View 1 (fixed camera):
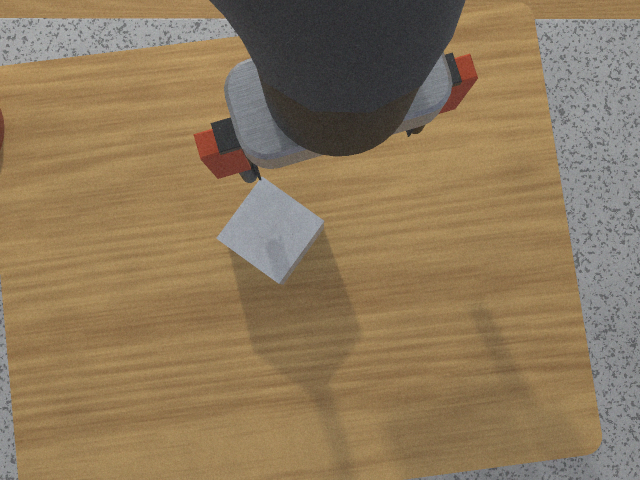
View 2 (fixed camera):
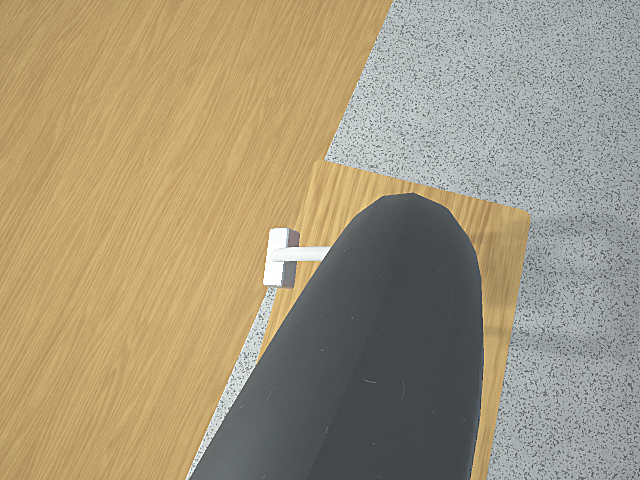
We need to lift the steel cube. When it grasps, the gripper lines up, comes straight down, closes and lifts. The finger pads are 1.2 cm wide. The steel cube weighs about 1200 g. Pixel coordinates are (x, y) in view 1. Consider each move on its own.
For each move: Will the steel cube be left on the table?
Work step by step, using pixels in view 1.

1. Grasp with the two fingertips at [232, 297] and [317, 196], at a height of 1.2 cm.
Way in: clear.
The fingers overlap it by 4.1 cm from their tips.
Width at the pads: 5.3 cm
Once gripped, the pads press on it head-on.
Weight: about 1200 g
Center of mass: [273, 233], 0.6 cm horizontally from the middle of where it's gripped
The pads can hold that.
Answer: No.

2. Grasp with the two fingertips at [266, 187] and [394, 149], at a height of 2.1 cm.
Way in: a finger hits the steel cube at [263, 187].
Answer: Yes.

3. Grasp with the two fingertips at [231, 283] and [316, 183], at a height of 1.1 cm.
Way in: clear.
The fingers overlap it by 4.3 cm from their tips.
Width at the pads: 5.3 cm
Once gripped, the pads press on it head-on.
Weight: about 1200 g
Center of mass: [273, 233], 0.2 cm horizontally from the middle of where it's gripped
The pads can hold that.
Answer: No.
